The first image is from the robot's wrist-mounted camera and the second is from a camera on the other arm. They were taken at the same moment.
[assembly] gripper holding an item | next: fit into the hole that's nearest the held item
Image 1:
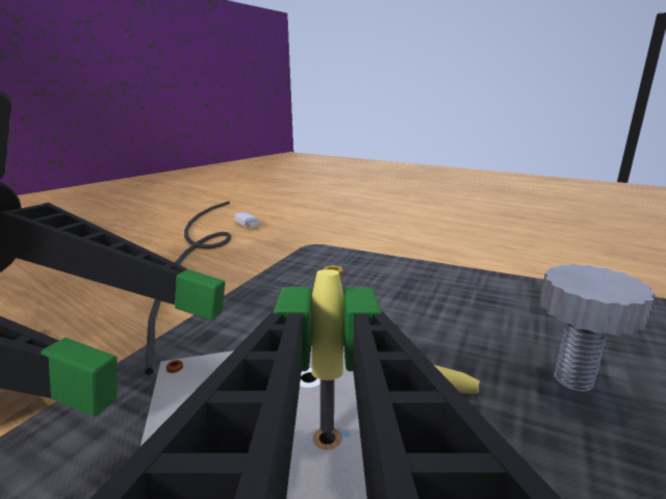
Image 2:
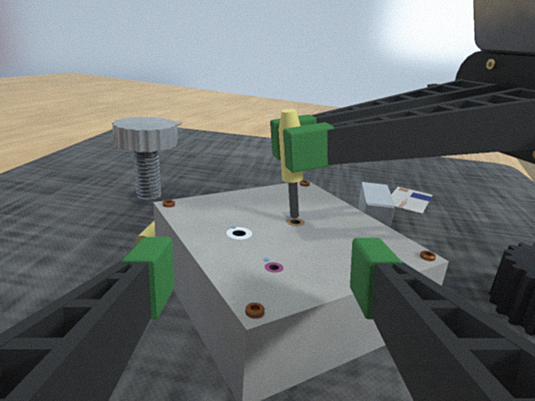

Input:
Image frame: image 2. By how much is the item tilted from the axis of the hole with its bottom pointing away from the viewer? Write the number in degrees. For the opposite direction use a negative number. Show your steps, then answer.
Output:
If it were straight, the item would be seen about 65° from end-on
It's seen about 63° from end-on
Its back end leans 65 - 63 = 2° toward the viewer, so its bottom points away from the viewer
So: 2
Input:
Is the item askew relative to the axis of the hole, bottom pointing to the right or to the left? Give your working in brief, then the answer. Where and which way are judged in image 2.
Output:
Bottom at [294, 217]
30 mm back along its center line: [291, 150]
If it were straight, that would be at [301, 150]
The difference has a component of 10.6 px to the left
At about 2.48 px/mm, that's 10.6 / 2.48 = 4.3 mm
Its back end leans asin(4.3 / 30) = 8° that way, so its bottom points to the right
So: Right
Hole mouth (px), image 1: [327, 437]
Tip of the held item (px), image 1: [327, 429]
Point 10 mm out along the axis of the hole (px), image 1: [326, 409]
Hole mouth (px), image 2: [295, 221]
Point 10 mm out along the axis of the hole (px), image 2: [297, 200]
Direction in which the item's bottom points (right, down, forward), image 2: [0.08, 0.91, 0.41]
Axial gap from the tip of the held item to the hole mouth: 2.4 mm
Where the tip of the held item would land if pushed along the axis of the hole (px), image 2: [294, 222]
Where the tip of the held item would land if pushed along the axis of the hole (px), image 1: [327, 436]
